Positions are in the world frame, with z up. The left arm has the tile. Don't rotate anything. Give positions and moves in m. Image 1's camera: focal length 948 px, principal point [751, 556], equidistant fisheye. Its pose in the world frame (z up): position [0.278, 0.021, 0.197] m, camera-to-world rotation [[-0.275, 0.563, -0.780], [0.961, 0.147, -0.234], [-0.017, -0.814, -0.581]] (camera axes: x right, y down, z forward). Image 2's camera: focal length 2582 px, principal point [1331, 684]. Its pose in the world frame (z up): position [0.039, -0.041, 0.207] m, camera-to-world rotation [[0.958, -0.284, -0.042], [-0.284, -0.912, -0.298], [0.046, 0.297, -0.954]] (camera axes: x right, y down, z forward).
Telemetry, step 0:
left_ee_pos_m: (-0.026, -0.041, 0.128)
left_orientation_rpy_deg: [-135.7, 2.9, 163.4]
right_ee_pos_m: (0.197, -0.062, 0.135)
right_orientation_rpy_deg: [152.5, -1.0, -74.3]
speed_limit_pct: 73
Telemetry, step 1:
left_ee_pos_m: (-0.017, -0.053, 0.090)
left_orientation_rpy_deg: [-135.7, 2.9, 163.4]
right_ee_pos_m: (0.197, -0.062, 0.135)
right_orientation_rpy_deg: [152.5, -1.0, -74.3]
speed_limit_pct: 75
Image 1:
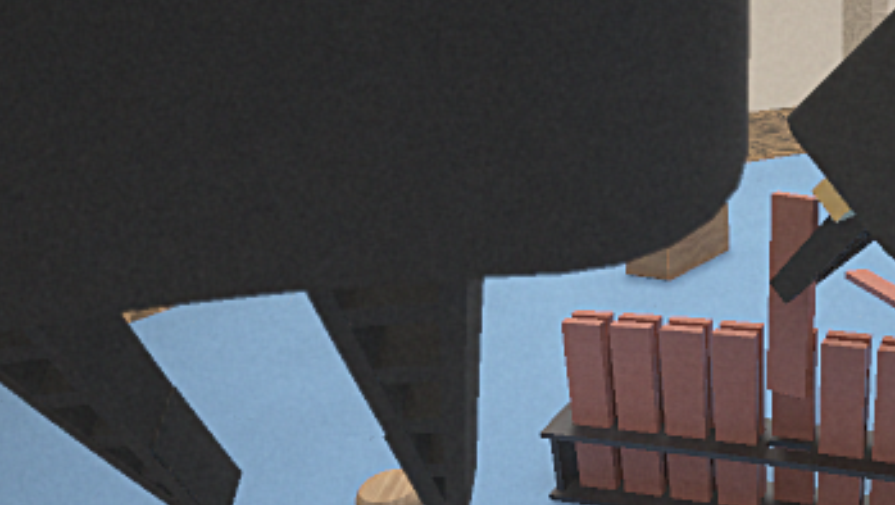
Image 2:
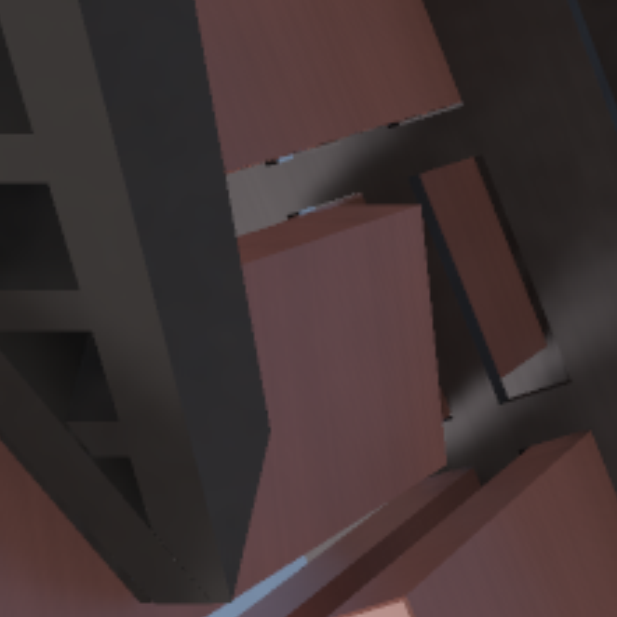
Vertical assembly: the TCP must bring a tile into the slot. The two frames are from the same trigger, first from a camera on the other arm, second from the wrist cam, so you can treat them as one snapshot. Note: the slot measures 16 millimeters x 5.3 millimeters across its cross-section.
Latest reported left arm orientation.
[-135.7, 2.9, 163.4]
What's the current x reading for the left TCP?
-0.017
